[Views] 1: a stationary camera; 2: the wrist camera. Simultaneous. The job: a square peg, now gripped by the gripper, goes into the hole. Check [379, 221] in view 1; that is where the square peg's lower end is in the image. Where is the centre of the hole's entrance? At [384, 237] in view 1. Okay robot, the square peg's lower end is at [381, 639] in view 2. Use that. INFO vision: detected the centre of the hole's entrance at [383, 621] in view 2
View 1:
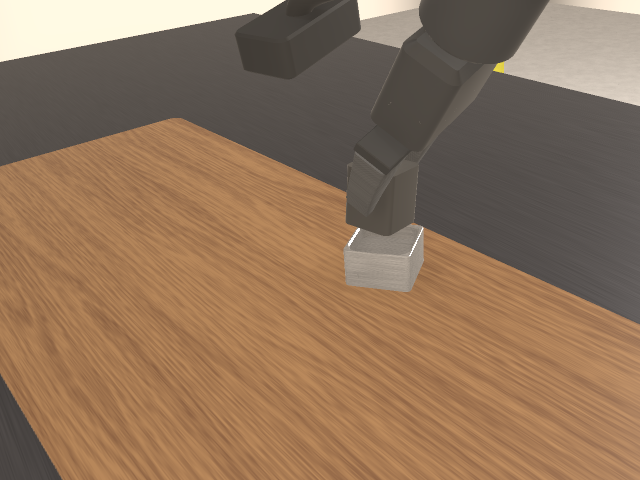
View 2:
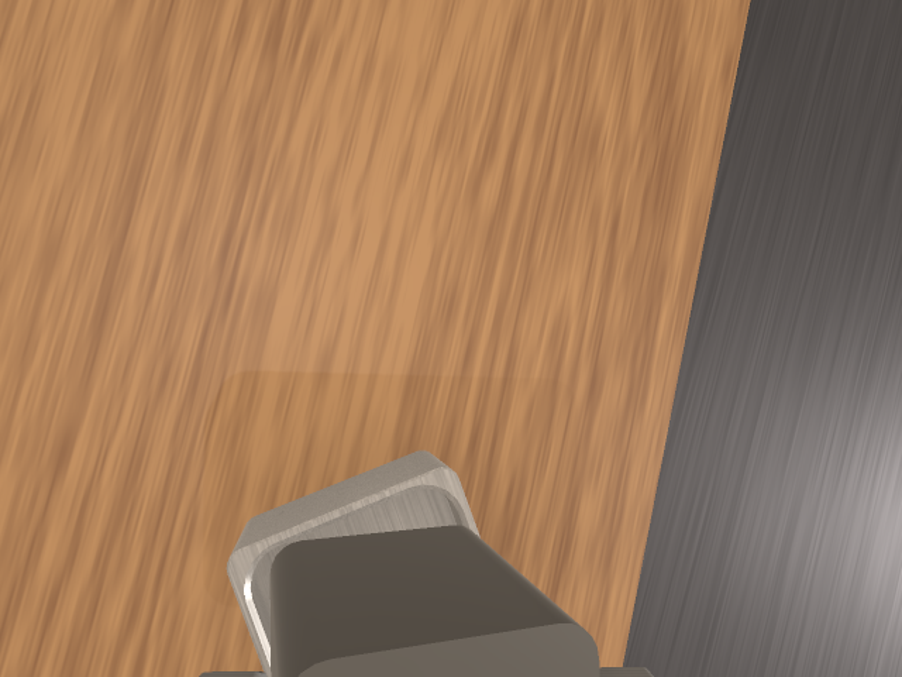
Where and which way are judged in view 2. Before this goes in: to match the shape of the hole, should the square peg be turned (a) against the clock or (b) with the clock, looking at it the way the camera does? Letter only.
a
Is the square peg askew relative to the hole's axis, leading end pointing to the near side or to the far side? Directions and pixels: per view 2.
Near side
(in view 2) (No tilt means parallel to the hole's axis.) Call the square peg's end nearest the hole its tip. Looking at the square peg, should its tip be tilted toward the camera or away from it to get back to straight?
away
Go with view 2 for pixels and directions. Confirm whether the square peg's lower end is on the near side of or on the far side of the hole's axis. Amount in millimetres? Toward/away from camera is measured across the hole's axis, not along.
2.0 mm to the near side
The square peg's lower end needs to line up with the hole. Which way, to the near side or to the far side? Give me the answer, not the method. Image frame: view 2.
Far side
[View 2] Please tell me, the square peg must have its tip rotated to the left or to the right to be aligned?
To the right.
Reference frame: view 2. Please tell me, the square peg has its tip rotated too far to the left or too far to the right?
Too far to the left.
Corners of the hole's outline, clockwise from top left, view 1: [363, 221], [420, 226], [406, 255], [346, 249]
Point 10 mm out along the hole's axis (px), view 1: [383, 223]
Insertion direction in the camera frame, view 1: [0.08, 0.88, 0.47]
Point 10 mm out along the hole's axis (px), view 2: [389, 645]
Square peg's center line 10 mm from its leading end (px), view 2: [395, 671]
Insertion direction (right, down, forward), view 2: [-0.20, 0.05, 0.98]
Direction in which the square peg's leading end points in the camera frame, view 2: [-0.30, 0.00, 0.96]
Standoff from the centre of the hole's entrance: 11.6 mm
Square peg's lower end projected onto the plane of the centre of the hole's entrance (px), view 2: [375, 611]
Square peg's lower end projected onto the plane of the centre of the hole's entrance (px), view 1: [380, 237]
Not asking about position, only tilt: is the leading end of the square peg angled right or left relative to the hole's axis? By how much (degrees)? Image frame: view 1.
5.5° left
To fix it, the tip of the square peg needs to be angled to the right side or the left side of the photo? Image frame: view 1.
It needs to be angled to the right side.
